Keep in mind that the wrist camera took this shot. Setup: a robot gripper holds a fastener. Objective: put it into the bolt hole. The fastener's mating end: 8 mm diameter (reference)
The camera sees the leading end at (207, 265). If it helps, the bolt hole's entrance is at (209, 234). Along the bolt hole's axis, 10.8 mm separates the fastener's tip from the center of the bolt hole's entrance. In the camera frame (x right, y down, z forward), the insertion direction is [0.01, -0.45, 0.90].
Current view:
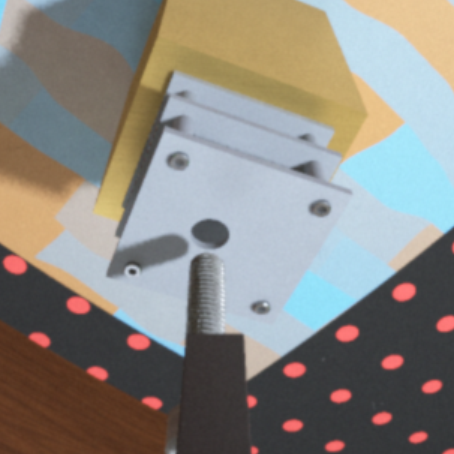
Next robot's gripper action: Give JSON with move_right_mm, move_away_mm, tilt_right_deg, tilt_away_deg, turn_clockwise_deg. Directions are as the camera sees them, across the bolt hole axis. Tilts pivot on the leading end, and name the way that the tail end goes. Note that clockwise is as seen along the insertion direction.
{"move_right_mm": 0.3, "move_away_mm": -0.2, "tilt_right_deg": 0, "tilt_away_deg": 0, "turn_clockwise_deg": 0}
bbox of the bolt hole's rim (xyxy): [190, 218, 229, 249]
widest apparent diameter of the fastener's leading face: 35 px
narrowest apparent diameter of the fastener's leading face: 26 px
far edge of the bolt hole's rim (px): (209, 249)
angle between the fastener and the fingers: 0.0°
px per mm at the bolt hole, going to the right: 4.3
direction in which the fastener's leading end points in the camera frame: [0.00, -0.44, 0.90]
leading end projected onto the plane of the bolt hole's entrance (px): (208, 235)
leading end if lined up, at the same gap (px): (208, 264)
